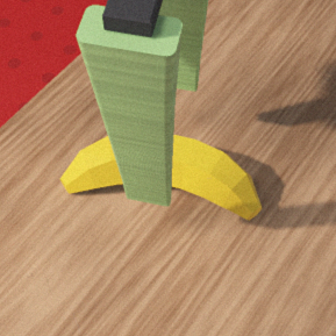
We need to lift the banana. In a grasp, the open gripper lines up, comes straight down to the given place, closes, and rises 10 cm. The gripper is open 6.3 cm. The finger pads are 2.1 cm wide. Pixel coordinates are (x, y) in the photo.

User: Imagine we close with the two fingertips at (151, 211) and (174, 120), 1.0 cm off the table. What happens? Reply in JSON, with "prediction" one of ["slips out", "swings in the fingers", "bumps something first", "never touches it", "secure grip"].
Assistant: {"prediction": "secure grip"}
